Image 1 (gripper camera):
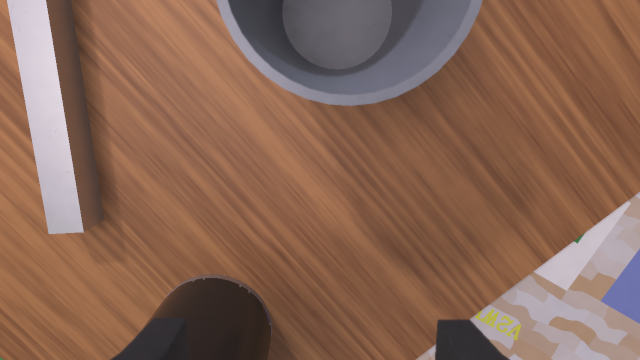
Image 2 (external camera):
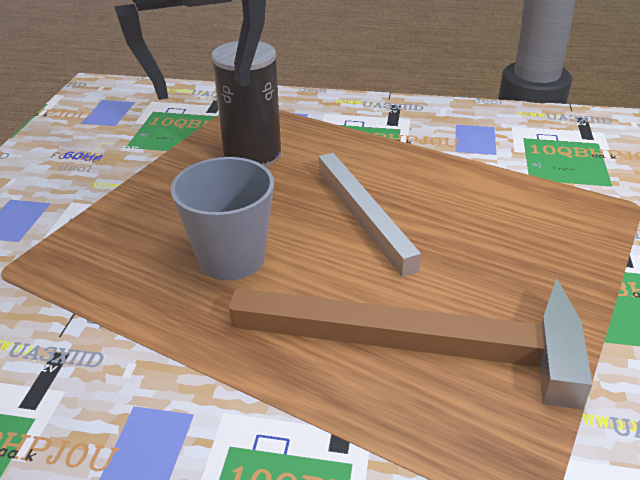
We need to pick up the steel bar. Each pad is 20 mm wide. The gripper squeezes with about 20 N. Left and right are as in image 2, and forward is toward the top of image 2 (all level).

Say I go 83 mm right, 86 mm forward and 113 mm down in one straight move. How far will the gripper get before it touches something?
About 100 mm
